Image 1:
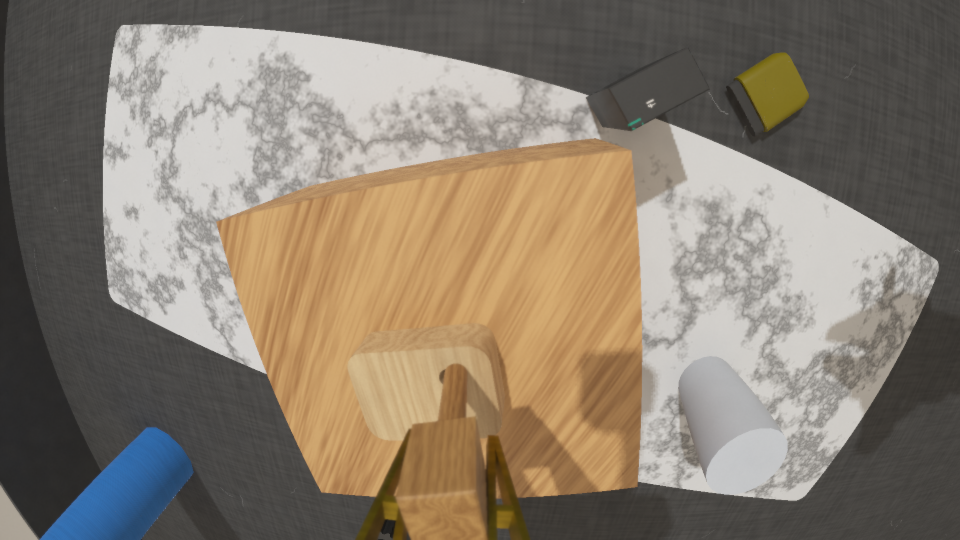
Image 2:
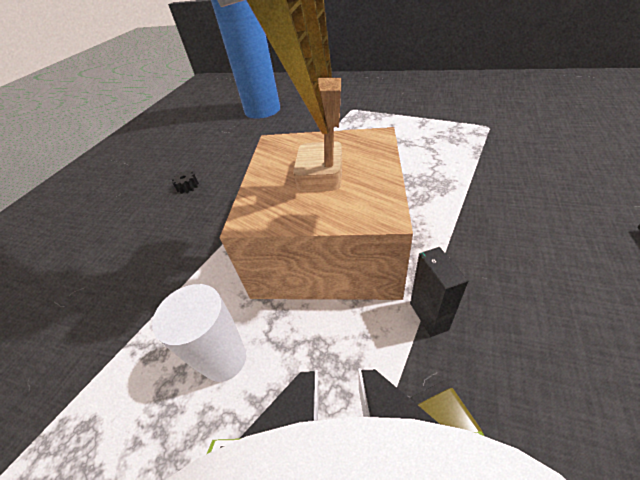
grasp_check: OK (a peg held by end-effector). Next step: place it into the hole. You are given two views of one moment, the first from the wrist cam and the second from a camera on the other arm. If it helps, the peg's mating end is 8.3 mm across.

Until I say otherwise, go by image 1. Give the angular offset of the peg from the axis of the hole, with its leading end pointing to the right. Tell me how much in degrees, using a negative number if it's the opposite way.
-5
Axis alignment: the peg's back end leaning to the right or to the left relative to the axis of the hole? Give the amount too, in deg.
5 degrees right
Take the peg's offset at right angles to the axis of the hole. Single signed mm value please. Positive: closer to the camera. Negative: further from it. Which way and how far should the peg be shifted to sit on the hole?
-3.7
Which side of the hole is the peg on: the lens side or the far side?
the lens side
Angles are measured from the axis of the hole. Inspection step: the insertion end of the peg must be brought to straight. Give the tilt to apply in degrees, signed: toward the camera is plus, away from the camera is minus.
9°
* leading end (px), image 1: [456, 373]
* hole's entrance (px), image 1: [450, 378]
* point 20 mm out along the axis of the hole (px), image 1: [439, 411]
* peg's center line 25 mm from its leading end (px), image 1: [453, 408]
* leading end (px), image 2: [328, 164]
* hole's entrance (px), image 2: [326, 164]
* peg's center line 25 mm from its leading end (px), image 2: [328, 141]
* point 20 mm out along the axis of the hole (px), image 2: [324, 144]
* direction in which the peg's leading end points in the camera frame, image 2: [0.02, 0.57, 0.82]
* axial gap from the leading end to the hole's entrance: 1.4 mm
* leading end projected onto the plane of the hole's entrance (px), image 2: [328, 165]
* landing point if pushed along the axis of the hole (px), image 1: [456, 371]
